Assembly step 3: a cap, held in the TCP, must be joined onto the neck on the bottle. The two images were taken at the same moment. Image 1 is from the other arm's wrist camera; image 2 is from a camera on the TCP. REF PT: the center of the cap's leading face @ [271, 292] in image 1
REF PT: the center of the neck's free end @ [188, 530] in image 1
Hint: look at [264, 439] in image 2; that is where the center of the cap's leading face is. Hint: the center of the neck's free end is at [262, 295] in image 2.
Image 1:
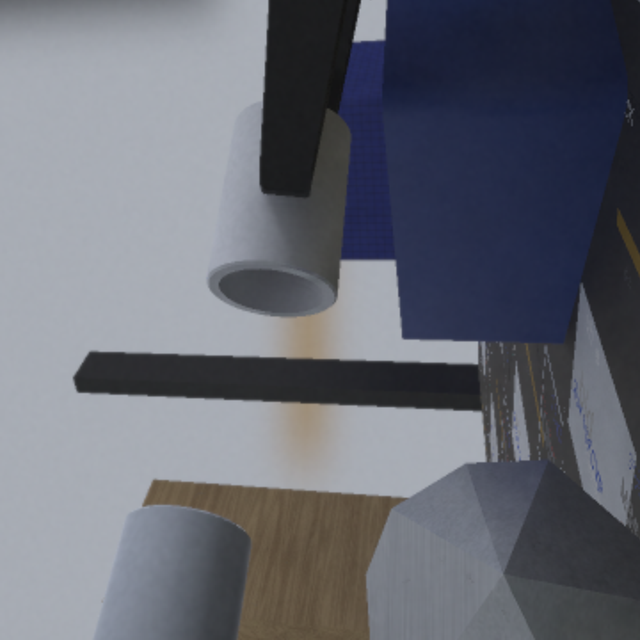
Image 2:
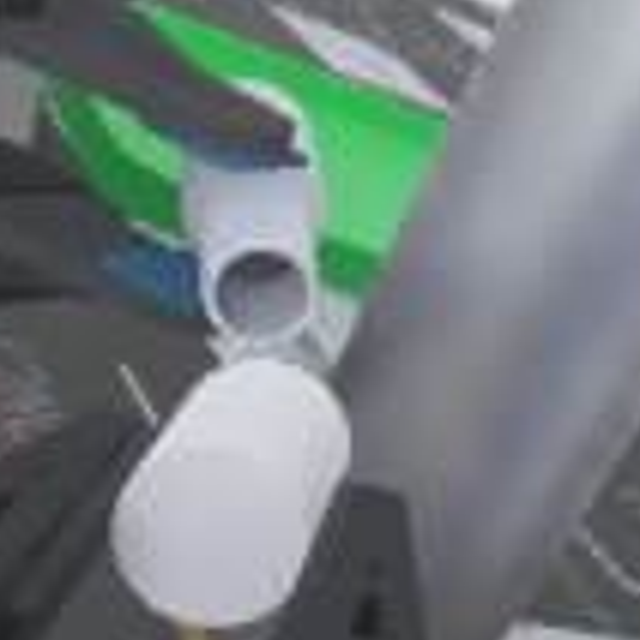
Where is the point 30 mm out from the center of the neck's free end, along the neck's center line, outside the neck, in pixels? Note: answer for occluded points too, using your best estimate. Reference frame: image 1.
[240, 283]

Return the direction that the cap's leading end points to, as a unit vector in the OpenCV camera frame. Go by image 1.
[-0.12, 0.86, -0.49]

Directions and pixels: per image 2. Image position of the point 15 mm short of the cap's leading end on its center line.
[231, 498]

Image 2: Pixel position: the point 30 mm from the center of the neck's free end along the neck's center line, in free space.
[272, 404]

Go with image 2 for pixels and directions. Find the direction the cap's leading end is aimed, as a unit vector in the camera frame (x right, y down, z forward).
[0.00, -0.28, 0.96]

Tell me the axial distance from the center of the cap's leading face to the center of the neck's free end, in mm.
29.5

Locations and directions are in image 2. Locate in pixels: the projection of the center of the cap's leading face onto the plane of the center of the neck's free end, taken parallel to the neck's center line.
[255, 328]

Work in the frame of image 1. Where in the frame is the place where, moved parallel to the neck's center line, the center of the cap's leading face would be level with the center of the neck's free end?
[228, 538]

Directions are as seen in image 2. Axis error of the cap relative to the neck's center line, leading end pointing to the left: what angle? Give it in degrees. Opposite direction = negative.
-12

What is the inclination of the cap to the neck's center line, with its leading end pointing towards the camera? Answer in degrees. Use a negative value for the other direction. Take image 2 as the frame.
-5

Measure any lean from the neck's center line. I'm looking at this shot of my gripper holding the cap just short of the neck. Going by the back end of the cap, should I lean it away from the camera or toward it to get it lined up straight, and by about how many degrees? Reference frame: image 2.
Away from the camera, 5°

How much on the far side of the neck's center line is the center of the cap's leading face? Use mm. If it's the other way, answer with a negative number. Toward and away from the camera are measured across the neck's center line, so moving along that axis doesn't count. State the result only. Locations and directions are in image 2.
3.8

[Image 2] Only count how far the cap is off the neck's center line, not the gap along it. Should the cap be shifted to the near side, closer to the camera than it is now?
Yes

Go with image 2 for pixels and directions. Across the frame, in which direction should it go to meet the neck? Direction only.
right

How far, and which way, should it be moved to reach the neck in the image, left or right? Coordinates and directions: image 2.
1.0 mm right

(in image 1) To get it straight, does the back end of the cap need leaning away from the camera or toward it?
Away from the camera

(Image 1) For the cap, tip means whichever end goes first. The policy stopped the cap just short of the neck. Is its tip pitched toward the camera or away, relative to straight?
Its tip is pitched away from the camera.

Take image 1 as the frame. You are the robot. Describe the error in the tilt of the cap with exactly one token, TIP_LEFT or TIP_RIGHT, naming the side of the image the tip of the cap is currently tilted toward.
TIP_RIGHT

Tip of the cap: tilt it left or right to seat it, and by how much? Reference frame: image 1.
Left by 2°
